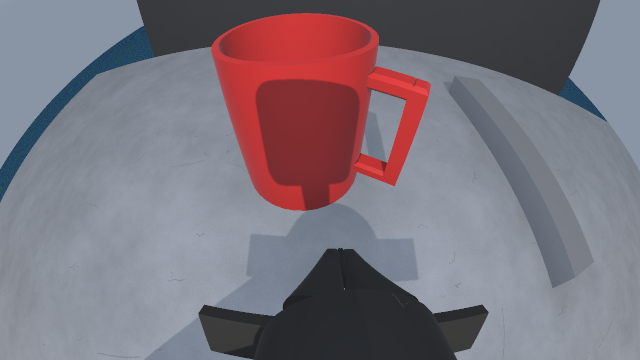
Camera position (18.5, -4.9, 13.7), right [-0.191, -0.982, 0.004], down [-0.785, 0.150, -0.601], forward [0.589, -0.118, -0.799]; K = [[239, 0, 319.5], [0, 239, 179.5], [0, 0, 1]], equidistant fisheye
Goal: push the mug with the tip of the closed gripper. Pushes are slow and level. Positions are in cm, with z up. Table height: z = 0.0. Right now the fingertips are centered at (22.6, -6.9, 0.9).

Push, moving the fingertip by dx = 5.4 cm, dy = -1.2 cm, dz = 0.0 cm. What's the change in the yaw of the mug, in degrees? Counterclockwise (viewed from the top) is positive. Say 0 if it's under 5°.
10

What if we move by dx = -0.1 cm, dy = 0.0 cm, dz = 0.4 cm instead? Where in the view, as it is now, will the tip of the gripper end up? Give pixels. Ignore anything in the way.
(341, 253)

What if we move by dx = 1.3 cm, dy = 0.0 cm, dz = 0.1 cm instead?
(335, 232)

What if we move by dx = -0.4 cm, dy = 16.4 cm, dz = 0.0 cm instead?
(104, 279)

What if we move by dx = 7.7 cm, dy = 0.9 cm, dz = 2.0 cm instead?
(302, 134)
